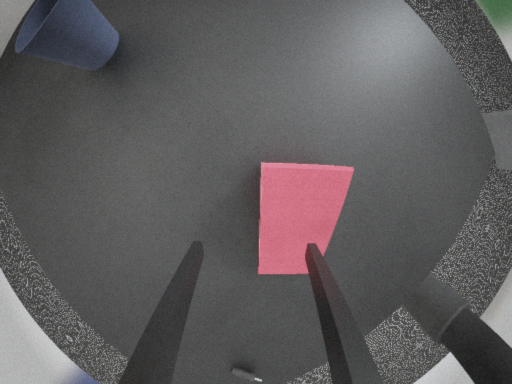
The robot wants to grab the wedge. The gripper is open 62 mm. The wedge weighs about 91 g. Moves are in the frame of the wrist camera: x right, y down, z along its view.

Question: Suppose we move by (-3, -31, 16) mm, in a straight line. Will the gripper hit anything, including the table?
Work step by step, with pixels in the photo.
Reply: Path of the gripper's tip: (254, 250) to (250, 196)
Height above the table: 33 mm to 12 mm
After 12 mm, a finger hits the wedge at (310, 225).
Answer: Yes.

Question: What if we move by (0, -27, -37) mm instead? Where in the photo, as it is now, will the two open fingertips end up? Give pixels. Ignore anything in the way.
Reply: (177, 208) and (330, 210)

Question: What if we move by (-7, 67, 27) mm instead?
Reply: (208, 313) and (283, 315)

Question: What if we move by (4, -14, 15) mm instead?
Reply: (213, 221) and (307, 223)

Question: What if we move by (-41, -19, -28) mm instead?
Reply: (116, 219) and (230, 227)
